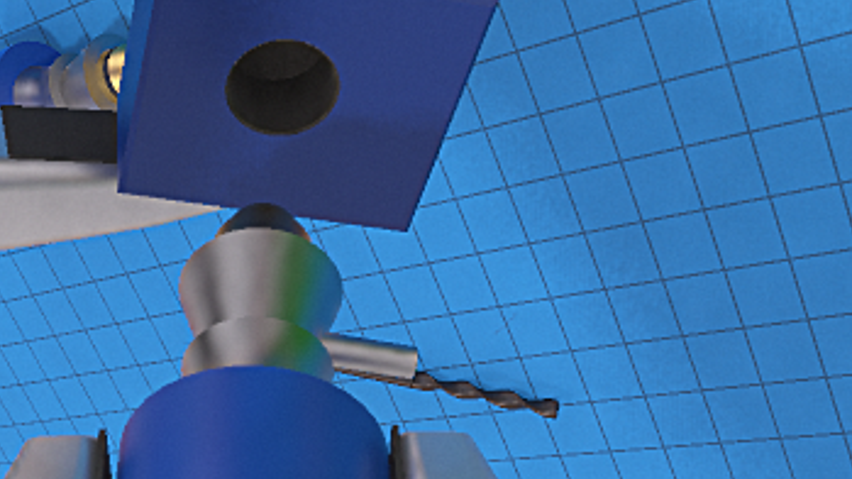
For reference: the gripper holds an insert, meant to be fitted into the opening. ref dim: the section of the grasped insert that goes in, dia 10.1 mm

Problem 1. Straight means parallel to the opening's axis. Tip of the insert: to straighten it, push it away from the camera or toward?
Toward

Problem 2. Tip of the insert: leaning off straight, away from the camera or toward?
Away

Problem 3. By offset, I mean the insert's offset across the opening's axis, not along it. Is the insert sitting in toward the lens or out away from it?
out

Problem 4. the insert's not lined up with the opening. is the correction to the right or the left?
to the right

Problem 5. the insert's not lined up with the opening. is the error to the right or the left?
to the left

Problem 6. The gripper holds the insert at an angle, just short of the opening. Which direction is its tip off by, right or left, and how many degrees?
Right, 5 degrees

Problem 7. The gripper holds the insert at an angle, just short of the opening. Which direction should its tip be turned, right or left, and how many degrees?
Left, 5 degrees

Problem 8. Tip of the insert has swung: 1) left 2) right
2
